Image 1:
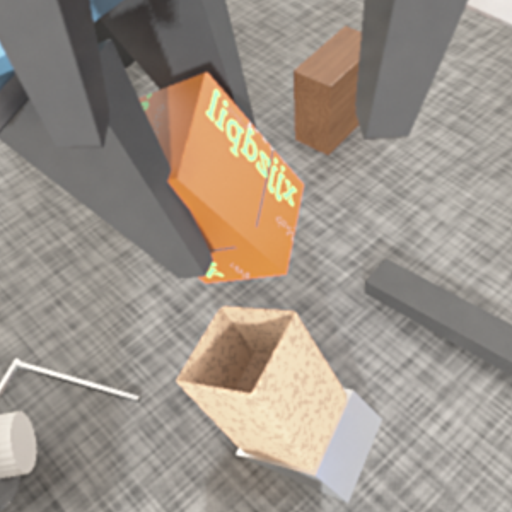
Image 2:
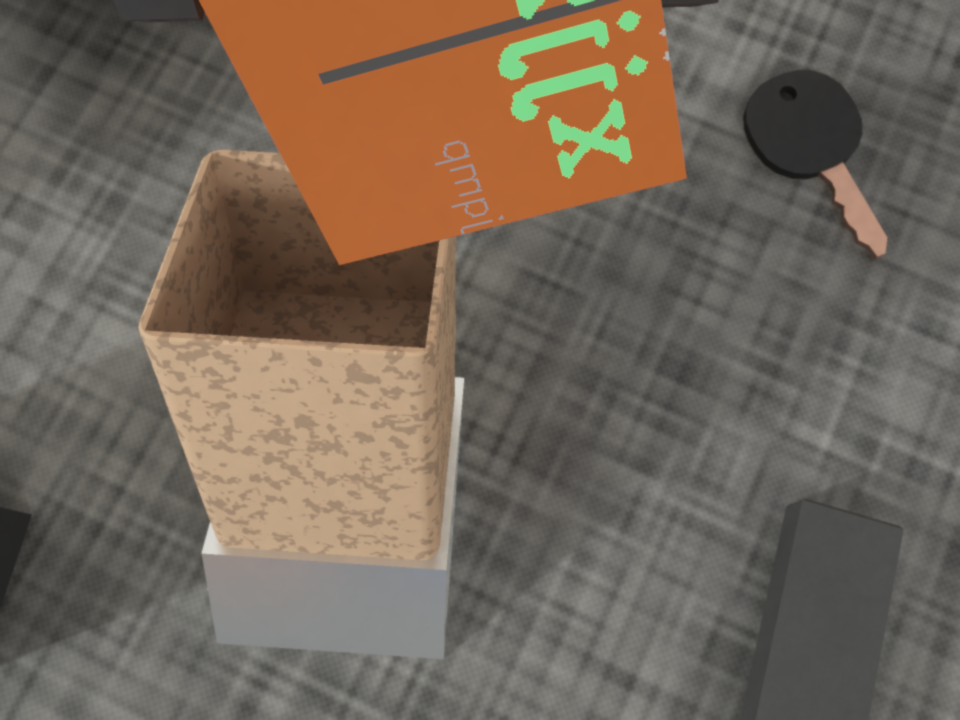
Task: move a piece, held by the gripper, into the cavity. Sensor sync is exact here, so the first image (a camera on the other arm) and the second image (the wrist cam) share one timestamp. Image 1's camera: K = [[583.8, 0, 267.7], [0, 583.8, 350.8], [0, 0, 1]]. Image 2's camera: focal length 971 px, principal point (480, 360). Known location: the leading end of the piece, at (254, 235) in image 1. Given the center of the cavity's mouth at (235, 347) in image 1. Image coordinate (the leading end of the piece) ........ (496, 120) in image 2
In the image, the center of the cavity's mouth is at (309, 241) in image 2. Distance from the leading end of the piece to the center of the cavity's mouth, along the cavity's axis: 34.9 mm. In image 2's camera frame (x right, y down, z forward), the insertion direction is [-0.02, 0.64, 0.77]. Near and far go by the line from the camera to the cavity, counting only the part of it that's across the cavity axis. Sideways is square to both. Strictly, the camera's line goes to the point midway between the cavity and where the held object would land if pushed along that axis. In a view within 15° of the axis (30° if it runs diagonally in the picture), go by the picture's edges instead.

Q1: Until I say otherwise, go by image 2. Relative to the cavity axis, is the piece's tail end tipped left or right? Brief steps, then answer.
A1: Tip at (496, 120)
10 mm back along its center line: (472, 45)
If it were straight, that would be at (499, 43)
The difference has a component of 26.3 px left
At about 9.23 px/mm, that's 26.3 / 9.23 = 2.8 mm
Its tail end leans asin(2.8 / 10) = 16° that way, so its tip points right
Final answer: Left
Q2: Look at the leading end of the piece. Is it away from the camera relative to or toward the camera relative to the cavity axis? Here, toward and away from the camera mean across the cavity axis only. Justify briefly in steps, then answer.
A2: Image 2: tip at (496, 120), cavity at (309, 241)
Image 1: tip at (254, 235), cavity at (235, 347)
Let g be the gap along the axis, d the offset away from image 2's camera, and s the offset to the right in image 2
s ≈ 25.5 mm
In image 2 it looks 11.0 mm out along the axis: 0.73 g + 0.68 d - 0.08 s = 11.0
In image 1 it looks 31.5 mm across the axis (right is positive): -0.67 d + 0.74 s = 31.5
Solving: g = 35.4 mm, d = -18.9 mm
Final answer: Toward
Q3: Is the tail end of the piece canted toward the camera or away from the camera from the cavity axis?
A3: Away
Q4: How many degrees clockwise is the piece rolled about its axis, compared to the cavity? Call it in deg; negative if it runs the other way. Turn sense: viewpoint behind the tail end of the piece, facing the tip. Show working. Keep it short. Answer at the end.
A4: Across its tip, its midline runs from (346, 160) to (654, 78)
Matched to the cavity, that would run from (347, 148) to (656, 90)
So it's rolled about 7° counterclockwise
Final answer: -7
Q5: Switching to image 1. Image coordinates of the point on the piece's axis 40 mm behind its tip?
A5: (185, 173)
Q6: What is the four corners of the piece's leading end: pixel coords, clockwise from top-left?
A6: (226, 201), (304, 185), (286, 274), (206, 283)
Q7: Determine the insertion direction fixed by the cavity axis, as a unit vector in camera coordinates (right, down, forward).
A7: [0.43, 0.60, 0.67]
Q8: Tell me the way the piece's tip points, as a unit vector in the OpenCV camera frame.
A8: [0.54, 0.35, 0.77]
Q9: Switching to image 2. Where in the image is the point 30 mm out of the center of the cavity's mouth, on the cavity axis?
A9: (283, 72)
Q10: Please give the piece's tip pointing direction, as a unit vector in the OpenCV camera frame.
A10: [0.27, 0.63, 0.73]
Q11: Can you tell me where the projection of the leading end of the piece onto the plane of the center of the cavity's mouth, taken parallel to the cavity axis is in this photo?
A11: (487, 322)
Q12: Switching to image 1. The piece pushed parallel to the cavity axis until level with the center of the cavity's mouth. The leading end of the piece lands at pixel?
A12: (291, 297)
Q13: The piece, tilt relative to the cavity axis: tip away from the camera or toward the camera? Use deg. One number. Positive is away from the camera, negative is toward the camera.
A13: 11
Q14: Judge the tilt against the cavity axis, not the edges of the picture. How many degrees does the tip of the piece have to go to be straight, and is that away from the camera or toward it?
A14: 11°, toward the camera
